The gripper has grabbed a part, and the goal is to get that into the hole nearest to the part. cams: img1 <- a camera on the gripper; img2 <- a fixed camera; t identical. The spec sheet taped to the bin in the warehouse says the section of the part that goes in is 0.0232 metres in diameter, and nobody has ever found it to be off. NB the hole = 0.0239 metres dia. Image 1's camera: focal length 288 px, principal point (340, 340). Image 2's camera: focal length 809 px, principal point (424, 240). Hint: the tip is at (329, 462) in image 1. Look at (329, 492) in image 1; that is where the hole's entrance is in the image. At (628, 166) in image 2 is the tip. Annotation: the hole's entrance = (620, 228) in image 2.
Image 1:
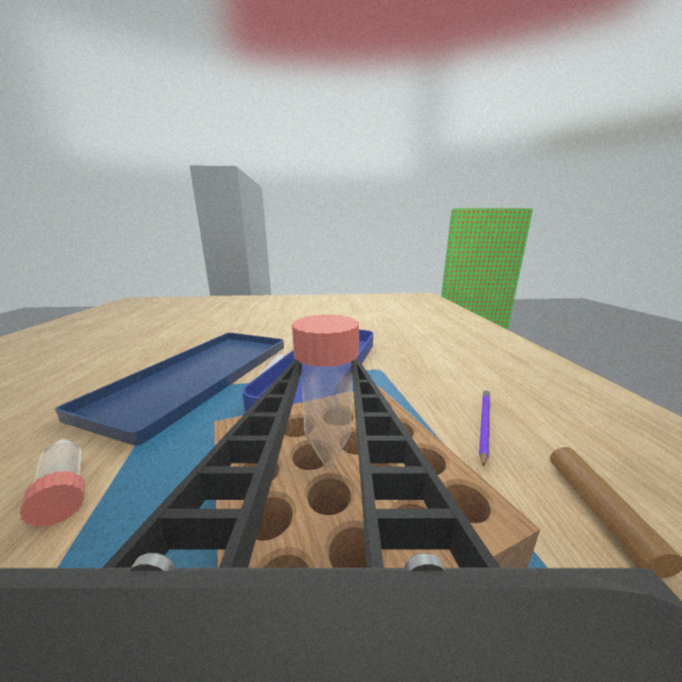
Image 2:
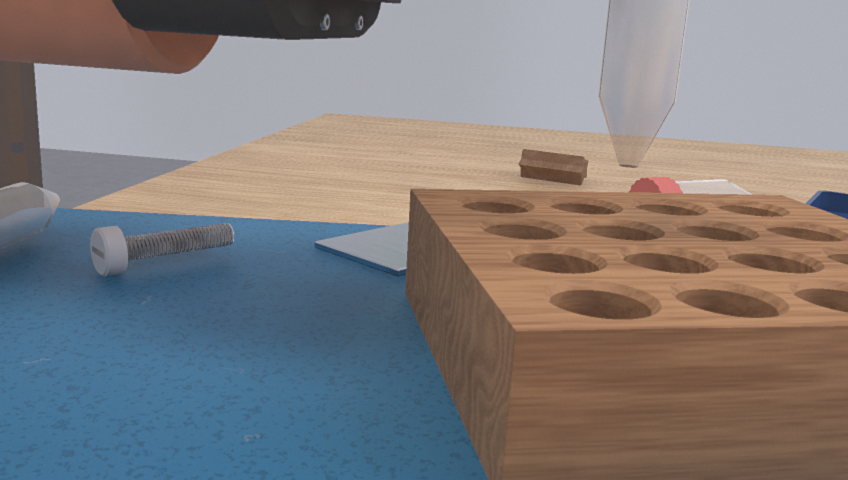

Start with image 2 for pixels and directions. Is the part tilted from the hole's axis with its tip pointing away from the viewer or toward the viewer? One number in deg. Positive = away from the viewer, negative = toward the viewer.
0
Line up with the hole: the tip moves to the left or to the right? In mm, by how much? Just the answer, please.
Left, 0.2 mm
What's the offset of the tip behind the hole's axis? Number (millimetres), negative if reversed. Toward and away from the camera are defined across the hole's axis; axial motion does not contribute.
-0.2
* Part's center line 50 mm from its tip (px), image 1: (326, 376)
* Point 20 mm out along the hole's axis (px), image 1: (328, 463)
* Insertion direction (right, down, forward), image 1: [0.00, 0.94, 0.34]
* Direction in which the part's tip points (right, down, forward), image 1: [0.00, 0.94, 0.34]
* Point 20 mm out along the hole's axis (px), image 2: (627, 167)
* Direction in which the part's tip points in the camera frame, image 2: [-0.05, 0.96, 0.26]
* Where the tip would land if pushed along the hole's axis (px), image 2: (620, 228)
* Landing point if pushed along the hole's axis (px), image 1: (329, 492)
